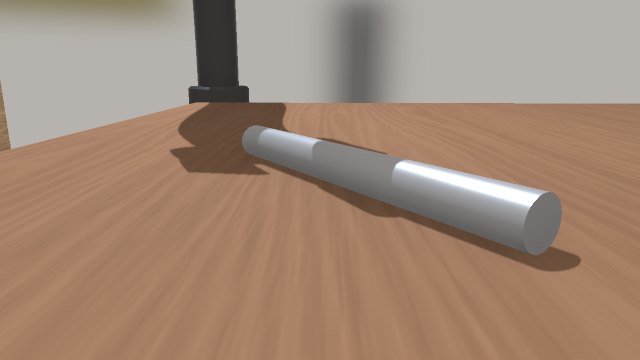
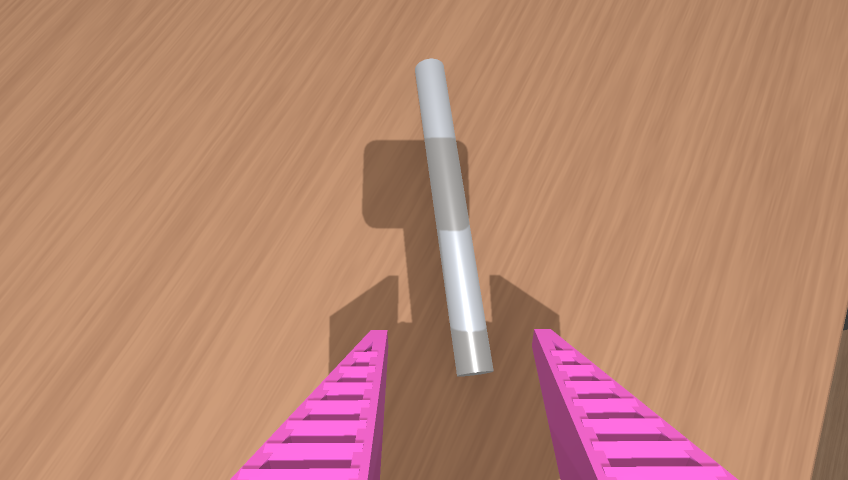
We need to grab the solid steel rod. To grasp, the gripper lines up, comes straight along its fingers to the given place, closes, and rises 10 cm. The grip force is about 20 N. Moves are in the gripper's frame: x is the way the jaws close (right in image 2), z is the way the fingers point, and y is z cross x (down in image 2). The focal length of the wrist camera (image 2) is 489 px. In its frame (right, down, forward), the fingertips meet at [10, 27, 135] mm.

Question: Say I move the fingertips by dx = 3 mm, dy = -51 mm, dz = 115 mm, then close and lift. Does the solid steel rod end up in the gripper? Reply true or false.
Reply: false
